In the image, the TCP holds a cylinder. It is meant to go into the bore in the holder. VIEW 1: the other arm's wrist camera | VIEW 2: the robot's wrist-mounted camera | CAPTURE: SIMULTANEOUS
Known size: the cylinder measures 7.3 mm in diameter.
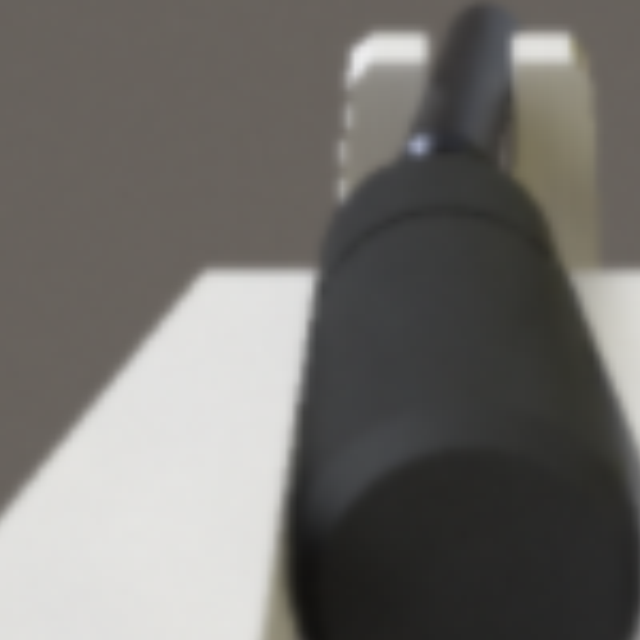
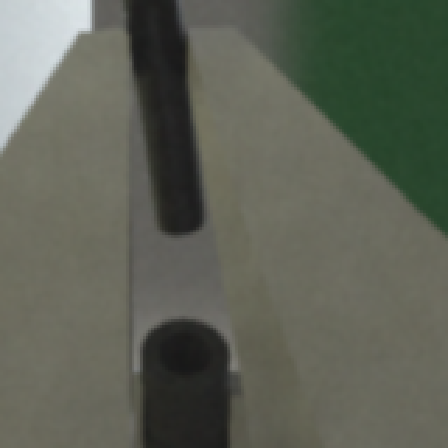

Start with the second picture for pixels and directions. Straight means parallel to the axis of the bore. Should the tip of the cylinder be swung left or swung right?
It should be swung left.
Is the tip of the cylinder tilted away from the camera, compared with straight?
No
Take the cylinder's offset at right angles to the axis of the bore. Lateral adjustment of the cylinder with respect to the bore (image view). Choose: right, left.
Right
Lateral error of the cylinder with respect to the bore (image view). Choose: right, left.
Left
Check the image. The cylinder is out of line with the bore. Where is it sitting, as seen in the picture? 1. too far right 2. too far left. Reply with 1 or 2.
2
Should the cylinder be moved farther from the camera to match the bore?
Yes
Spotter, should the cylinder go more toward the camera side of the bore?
No
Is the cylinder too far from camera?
No
